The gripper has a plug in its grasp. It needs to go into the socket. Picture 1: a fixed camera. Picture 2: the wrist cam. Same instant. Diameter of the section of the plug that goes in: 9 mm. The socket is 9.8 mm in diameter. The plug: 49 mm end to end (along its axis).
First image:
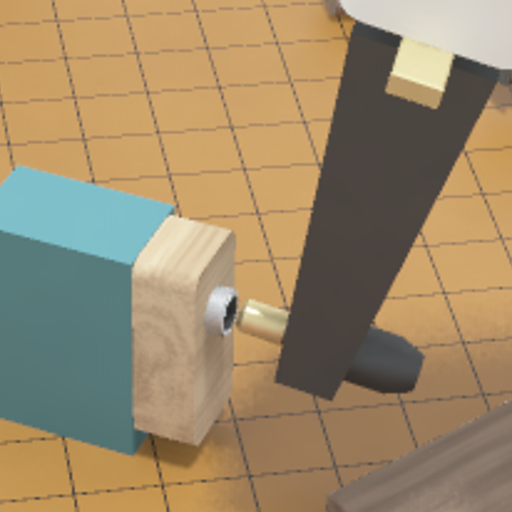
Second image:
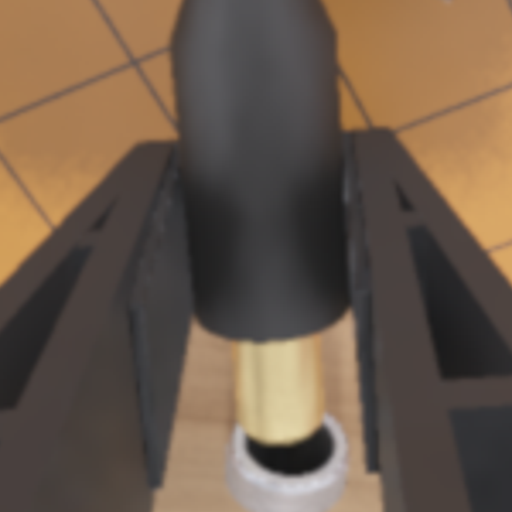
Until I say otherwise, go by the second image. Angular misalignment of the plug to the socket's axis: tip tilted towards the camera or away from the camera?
Towards
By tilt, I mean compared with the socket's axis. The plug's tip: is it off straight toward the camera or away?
Toward, by 13°.
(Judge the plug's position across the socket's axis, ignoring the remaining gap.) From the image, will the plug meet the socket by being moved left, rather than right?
No
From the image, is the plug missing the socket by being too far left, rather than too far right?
Yes
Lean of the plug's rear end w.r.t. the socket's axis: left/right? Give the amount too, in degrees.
Left, 10°
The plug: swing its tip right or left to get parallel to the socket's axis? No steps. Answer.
Left
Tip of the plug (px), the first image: x=239, y=313
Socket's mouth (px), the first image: x=230, y=313
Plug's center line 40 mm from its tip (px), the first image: x=384, y=362
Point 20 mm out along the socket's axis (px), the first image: x=302, y=332
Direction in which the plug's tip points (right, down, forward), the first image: [-0.95, -0.32, -0.04]
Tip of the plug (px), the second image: x=282, y=427
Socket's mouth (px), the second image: x=289, y=442
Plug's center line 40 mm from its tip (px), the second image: x=254, y=58
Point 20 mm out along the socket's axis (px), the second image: x=309, y=294
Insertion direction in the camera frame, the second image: [-0.13, 0.85, 0.50]
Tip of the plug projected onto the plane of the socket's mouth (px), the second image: x=280, y=441
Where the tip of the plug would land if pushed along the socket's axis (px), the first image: x=231, y=311
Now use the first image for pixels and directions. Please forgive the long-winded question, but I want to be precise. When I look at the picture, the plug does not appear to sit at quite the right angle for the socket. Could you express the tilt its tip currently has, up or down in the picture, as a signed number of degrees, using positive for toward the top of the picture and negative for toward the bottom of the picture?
+4°
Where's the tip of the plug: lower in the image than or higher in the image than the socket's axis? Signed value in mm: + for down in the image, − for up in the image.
-1
